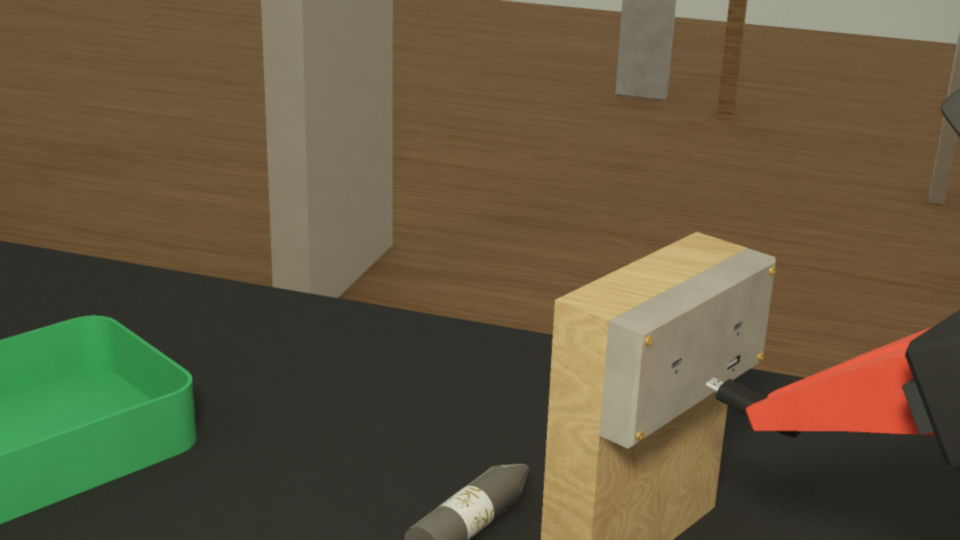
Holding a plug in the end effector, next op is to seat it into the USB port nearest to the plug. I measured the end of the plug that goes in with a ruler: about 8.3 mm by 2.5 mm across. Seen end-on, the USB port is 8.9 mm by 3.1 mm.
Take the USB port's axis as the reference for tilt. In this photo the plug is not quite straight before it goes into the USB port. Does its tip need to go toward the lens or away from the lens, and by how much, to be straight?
Away from the lens, 8°
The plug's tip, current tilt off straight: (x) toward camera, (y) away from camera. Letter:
x
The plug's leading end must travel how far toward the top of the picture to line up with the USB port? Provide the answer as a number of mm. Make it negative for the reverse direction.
2.4
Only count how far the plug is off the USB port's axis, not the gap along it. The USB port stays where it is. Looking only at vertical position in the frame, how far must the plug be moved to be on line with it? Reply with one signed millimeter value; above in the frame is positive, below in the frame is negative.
+2.4 mm
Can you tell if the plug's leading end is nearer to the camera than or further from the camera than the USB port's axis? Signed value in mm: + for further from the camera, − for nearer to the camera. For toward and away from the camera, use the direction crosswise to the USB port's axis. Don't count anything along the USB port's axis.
2.5
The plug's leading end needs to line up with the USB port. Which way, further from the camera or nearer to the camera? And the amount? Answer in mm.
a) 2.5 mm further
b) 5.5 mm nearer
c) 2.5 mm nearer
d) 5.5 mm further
c
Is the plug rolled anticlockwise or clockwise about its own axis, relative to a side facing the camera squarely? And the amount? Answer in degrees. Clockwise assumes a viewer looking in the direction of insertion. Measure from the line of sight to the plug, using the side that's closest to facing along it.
31 degrees anticlockwise
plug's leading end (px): (709, 381)
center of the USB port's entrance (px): (676, 363)
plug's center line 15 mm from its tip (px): (737, 396)
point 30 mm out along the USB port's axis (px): (731, 385)
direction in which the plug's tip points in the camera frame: [-0.77, -0.41, 0.48]
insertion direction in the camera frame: [-0.75, -0.29, 0.60]
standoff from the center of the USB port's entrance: 17.9 mm
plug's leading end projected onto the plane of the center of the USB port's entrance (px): (677, 368)
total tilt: 10 degrees
